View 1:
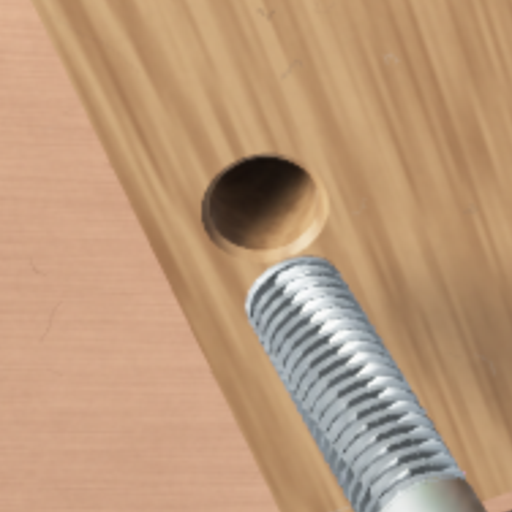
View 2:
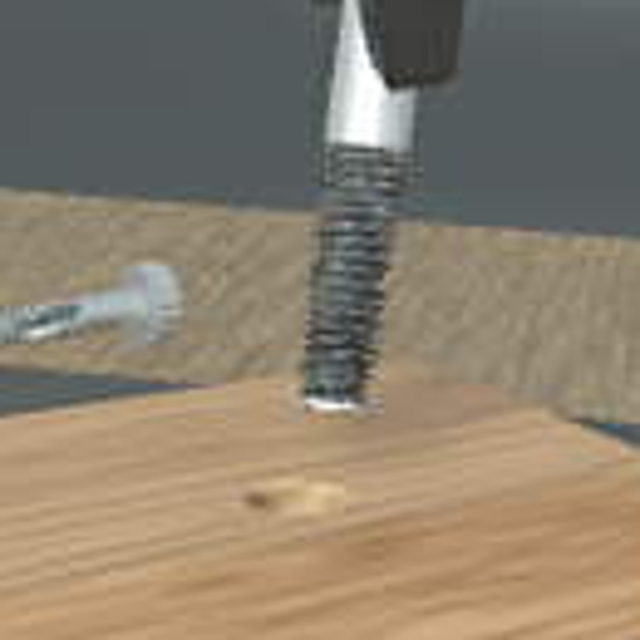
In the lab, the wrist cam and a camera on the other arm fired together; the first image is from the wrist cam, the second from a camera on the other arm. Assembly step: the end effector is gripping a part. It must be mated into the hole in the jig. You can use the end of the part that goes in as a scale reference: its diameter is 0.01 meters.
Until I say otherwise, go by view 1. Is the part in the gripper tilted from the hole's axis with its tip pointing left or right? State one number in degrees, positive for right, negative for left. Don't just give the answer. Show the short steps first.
Tip at (291, 291)
20 mm back along its center line: (375, 435)
If it were straight, that would be at (317, 416)
The difference has a component of 54.1 px right
At about 11.49 px/mm, that's 54.1 / 11.49 = 4.7 mm
Its tail end leans asin(4.7 / 20) = 14° that way, so its tip points left
Answer: -14
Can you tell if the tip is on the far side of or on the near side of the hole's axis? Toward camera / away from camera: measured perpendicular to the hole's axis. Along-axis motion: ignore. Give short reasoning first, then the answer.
View 1: tip at (291, 291), hole at (265, 208)
View 2: tip at (331, 410), hole at (300, 498)
Let g be the gap along the axis, d the offset away from view 1's camera, and s the offset to the right in view 1
s ≈ 0.9 mm
In view 1 it looks 8.4 mm out along the axis: 0.51 g + 0.86 d = 8.4
In view 2 it looks 10.1 mm out along the axis: 0.95 g + 0.13 d + 0.29 s = 10.1
Solving: g = 9.8 mm, d = 3.9 mm
Answer: far side
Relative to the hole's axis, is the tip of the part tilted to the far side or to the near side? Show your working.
Tip at (291, 291)
20 mm back along its center line: (375, 435)
If it were straight, that would be at (317, 416)
The difference has a component of 38.3 px to the far side
At about 8.95 px/mm, that's 38.3 / 8.95 = 4.3 mm
Its tail end leans asin(4.3 / 20) = 12° that way, so its tip points to the near side
Answer: near side
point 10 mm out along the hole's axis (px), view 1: (275, 261)
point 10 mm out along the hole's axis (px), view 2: (302, 413)
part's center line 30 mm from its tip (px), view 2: (366, 147)
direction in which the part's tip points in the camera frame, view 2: [-0.13, 0.99, -0.07]
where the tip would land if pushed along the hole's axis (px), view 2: (328, 492)
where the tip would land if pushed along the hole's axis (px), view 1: (280, 239)
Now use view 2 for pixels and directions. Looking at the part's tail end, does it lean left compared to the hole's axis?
no
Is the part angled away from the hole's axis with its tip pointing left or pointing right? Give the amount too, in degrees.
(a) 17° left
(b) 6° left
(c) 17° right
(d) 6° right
b
